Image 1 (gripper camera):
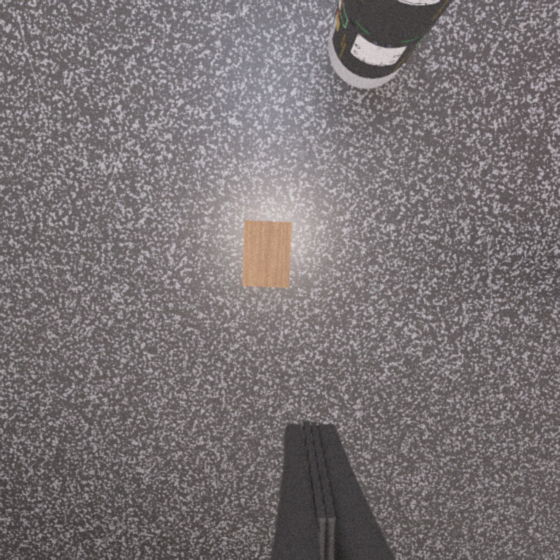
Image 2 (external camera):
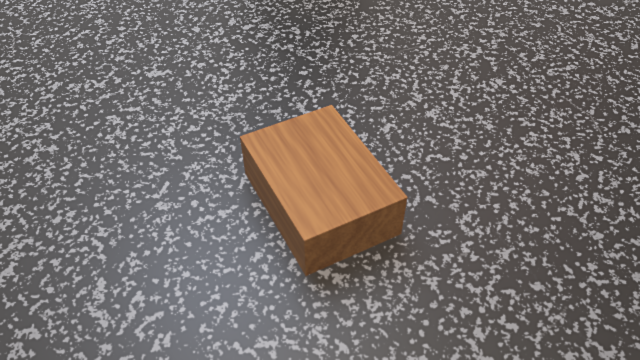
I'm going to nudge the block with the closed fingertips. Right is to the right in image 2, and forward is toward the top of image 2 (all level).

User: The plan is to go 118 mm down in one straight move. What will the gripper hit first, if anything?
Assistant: Nothing
